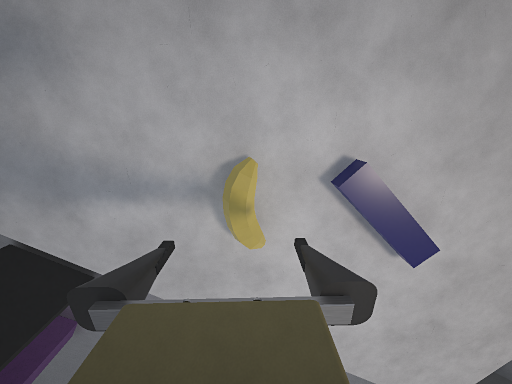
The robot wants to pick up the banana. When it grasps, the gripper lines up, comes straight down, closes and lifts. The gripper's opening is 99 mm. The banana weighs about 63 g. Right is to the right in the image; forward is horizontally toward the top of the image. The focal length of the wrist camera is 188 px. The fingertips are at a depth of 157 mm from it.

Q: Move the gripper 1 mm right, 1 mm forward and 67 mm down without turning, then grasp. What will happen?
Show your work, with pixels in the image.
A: Open fingertips: [198, 209] and [283, 208]
Their height above the table: 5 mm
Way in: clear.
The fingers overlap it by 25 mm from their tips.
Width at the pads: 35 mm
Once gripped, the pads press on it about 5° from head-on.
Weight: about 63 g
Center of mass: [243, 210], 9 mm horizontally from the middle of where it's gripped
The pads can hold that.
Answer: It's held firmly, and lifts cleanly.
